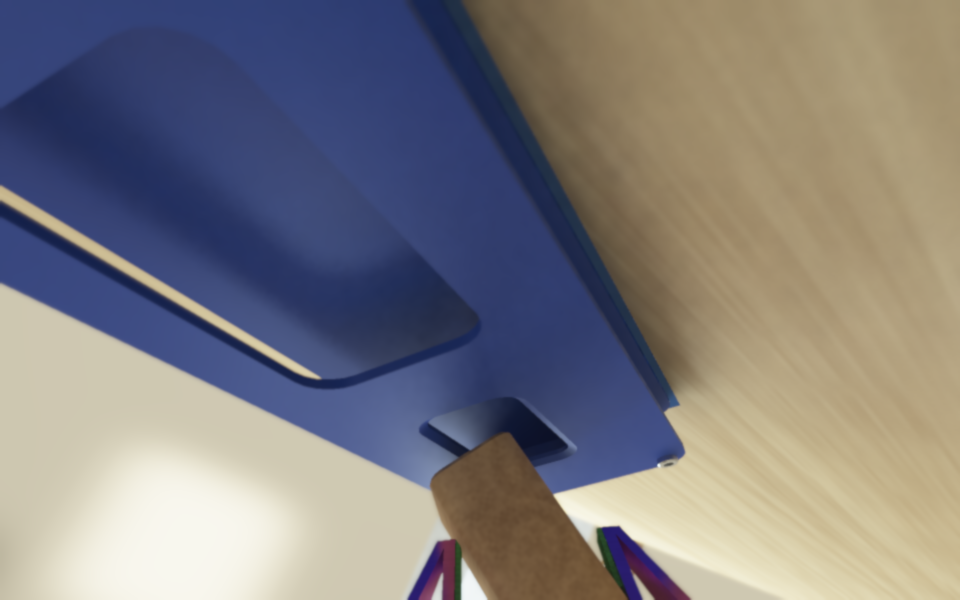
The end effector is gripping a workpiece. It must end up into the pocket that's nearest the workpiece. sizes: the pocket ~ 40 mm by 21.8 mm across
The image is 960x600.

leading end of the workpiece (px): (471, 477)
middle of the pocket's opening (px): (503, 441)
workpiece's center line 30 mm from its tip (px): (544, 592)
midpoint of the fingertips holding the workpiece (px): (528, 540)
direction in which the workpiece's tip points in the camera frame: [-0.54, -0.70, 0.47]
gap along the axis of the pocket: 5.0 mm
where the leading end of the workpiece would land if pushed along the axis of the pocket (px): (468, 458)
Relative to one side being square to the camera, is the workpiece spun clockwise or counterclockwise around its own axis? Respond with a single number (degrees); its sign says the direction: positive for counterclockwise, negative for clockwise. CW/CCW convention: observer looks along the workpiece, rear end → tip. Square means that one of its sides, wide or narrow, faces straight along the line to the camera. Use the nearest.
-8
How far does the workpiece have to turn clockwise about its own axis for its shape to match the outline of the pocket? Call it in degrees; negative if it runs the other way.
-24
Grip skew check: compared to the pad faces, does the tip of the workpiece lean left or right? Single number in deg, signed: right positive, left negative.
-29
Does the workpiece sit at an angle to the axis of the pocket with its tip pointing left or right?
left
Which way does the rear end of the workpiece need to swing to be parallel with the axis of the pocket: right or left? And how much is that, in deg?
left, 26°
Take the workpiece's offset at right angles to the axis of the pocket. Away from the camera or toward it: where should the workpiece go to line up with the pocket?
Toward it
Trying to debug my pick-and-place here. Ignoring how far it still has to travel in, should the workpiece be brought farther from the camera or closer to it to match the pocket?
Closer
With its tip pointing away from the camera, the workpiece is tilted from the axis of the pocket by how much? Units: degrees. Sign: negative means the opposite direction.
-3
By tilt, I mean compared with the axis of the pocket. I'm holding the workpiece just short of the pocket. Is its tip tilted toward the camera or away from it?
Toward the camera.
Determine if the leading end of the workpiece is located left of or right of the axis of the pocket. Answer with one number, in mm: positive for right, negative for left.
-8.8
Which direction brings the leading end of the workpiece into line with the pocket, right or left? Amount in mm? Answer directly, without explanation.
right, 8.8 mm
